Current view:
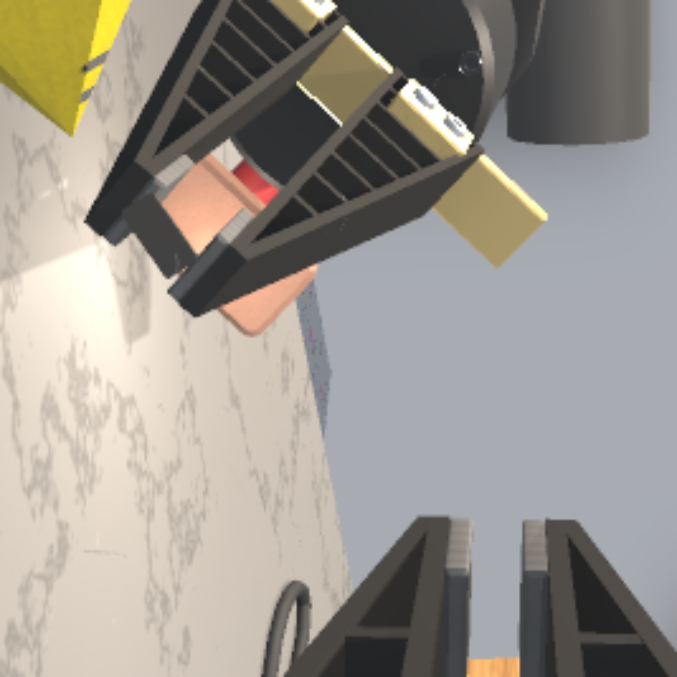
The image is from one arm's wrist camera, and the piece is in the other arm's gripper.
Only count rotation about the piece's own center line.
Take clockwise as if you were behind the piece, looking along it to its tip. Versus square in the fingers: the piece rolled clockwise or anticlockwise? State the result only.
anticlockwise
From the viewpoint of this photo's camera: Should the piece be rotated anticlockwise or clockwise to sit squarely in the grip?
anticlockwise
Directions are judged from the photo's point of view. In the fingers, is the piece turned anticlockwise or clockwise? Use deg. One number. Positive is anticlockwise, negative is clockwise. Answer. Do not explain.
-14.1
